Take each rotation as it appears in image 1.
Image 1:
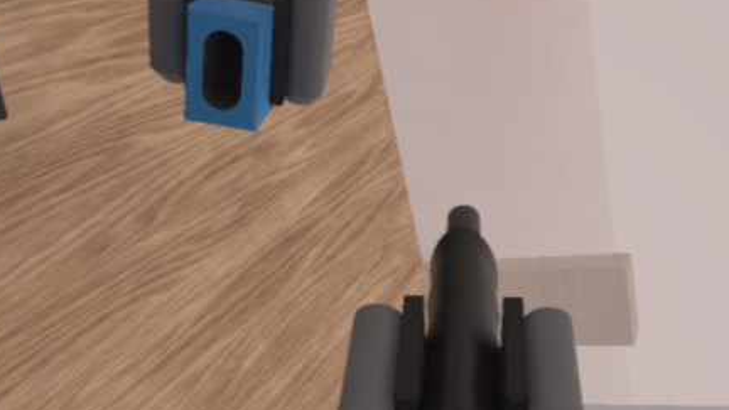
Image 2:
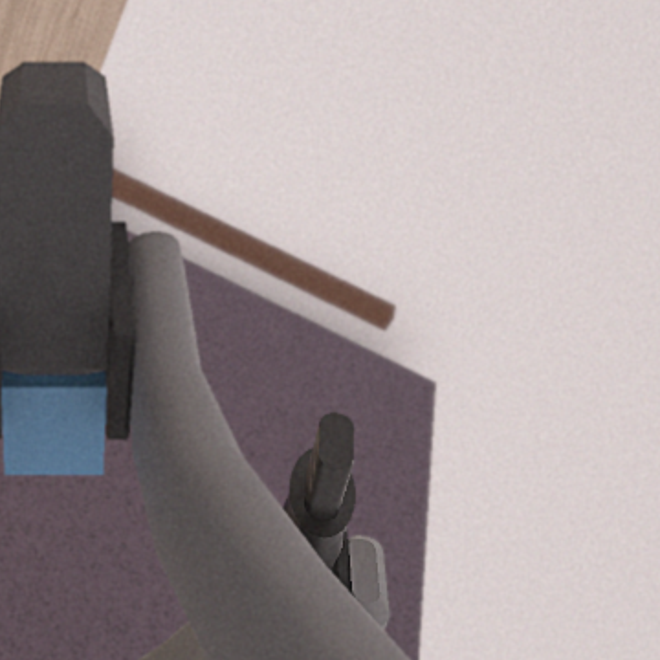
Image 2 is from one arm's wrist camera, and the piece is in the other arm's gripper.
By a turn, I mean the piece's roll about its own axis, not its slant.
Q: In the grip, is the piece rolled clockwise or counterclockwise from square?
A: counterclockwise
